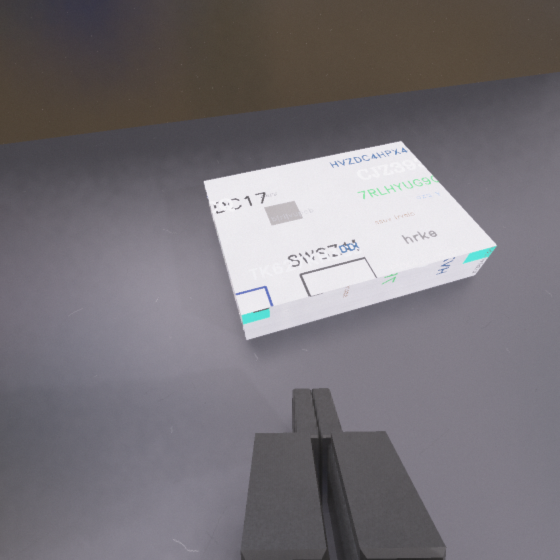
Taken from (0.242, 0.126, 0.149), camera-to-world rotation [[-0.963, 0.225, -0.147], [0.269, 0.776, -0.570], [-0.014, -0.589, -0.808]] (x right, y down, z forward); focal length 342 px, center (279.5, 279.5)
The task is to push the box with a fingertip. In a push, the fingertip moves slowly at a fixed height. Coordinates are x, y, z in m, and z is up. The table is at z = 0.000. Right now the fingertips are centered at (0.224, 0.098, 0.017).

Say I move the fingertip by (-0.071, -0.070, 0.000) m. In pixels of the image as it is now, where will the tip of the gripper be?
(398, 241)

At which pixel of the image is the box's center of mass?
(334, 226)

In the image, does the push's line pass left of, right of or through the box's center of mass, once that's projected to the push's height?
Right of it

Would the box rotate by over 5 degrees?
Yes

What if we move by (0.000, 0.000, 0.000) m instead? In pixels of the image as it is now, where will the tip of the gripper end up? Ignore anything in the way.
(311, 418)

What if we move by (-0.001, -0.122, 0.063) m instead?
(229, 88)
